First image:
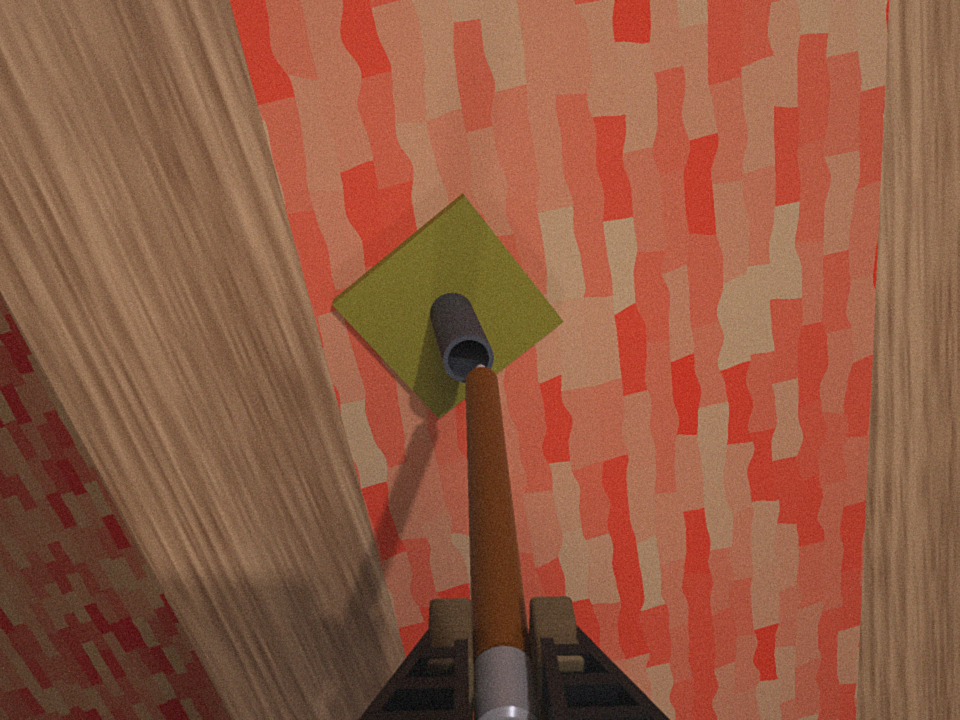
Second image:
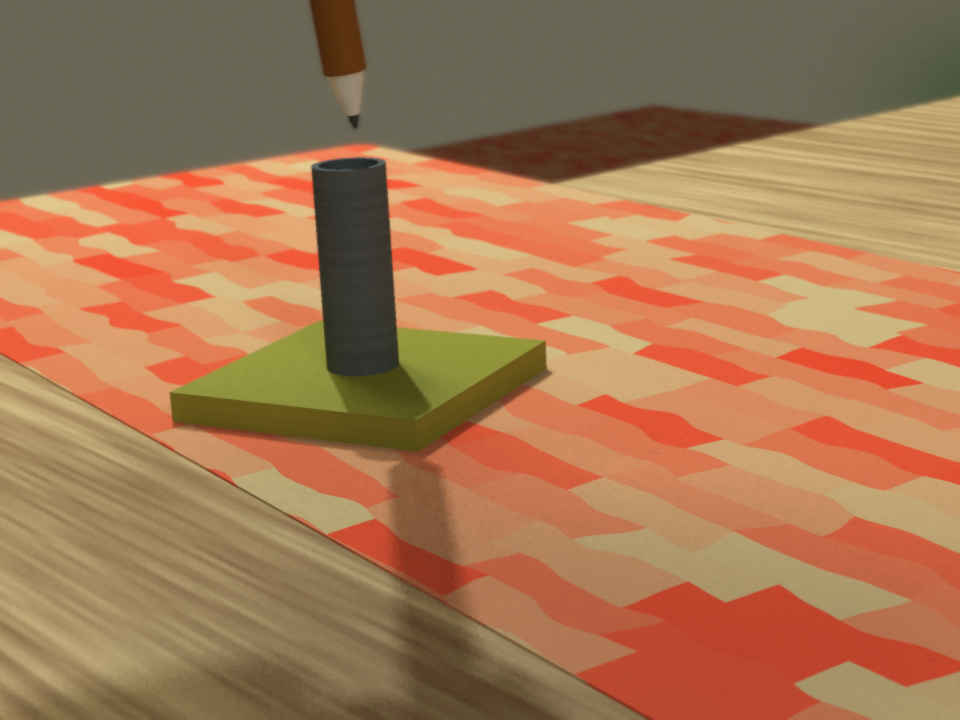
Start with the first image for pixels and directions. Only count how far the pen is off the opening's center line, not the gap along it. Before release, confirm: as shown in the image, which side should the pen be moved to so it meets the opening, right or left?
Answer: Left
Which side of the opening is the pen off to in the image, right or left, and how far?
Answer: Right, 3.0 mm
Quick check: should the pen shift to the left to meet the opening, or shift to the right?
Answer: It should shift to the left.
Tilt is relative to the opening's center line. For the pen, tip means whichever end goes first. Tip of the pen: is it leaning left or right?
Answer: Right.
